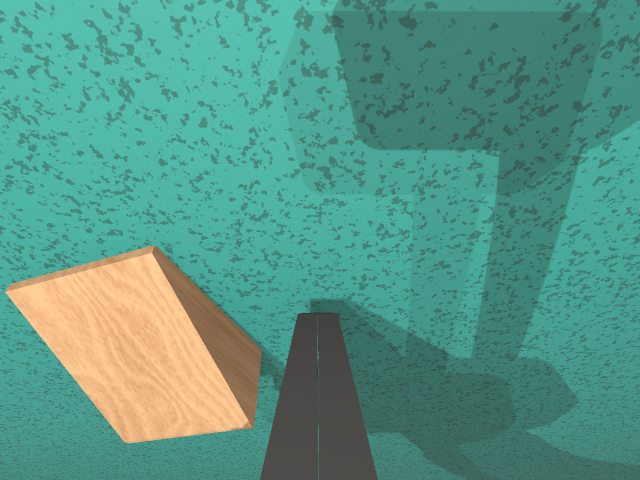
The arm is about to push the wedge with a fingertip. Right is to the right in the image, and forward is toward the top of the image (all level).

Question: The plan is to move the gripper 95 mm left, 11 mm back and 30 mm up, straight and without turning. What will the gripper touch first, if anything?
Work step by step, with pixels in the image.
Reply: Path of the gripper's tip: [317, 323] to [1, 435]
Height above the table: 8 mm to 39 mm
After 27 mm, a finger hits the wedge at [221, 374].
Answer: The wedge
